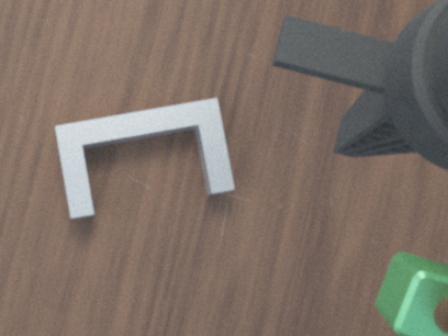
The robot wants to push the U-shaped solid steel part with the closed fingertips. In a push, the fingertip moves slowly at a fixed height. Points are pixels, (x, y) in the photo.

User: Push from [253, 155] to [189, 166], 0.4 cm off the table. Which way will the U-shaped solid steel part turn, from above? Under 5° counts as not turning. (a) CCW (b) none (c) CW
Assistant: c
